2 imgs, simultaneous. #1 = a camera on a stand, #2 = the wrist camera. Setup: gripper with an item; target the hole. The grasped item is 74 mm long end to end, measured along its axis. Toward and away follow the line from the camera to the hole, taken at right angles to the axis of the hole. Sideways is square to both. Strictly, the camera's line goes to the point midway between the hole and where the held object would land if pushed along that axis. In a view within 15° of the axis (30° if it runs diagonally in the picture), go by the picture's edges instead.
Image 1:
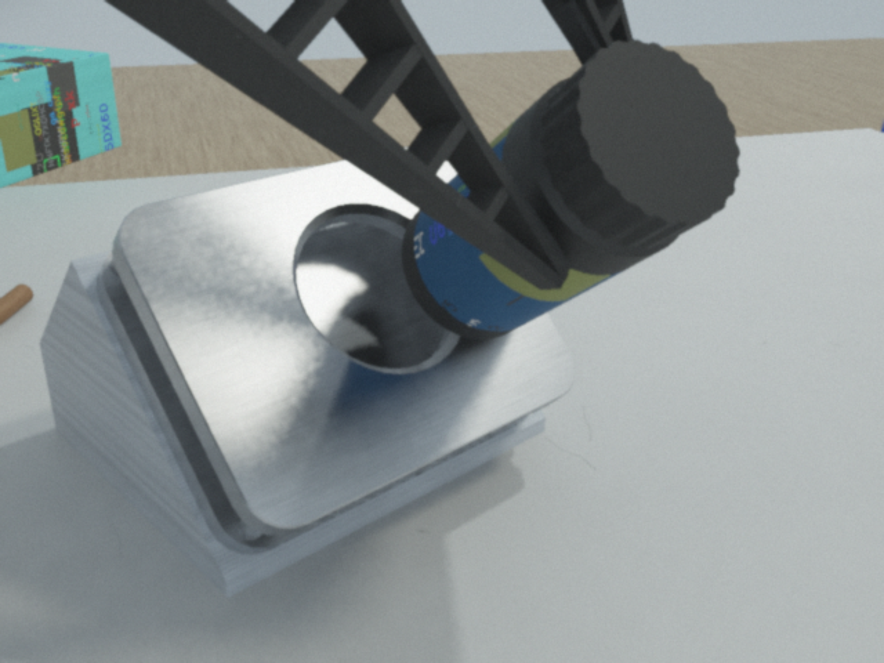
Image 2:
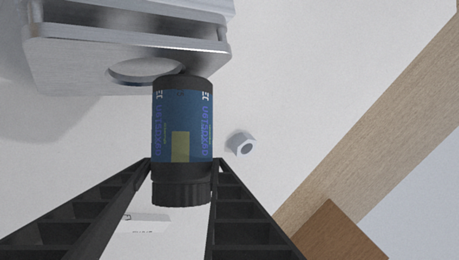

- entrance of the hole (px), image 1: [382, 285]
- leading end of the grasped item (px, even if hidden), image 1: [468, 267]
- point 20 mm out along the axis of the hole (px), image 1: [423, 242]
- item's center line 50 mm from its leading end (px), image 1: [585, 184]
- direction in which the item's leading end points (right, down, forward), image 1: [-0.43, 0.27, 0.86]
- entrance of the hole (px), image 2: [147, 73]
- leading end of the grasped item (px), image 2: [183, 81]
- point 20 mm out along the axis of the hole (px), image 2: [152, 108]
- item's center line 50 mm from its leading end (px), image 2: [182, 162]
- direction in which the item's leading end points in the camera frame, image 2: [0.00, -1.00, 0.07]
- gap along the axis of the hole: 3.1 mm
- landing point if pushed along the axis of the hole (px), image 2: [182, 76]
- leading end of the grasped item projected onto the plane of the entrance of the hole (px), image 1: [462, 273]
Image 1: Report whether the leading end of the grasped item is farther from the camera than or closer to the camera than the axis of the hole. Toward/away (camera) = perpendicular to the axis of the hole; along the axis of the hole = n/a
farther
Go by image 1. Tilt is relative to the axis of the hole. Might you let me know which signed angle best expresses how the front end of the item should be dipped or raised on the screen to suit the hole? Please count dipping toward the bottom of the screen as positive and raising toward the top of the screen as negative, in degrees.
+4°
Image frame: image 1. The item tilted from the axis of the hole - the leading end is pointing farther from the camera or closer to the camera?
farther
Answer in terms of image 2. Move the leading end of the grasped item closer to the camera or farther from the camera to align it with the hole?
closer
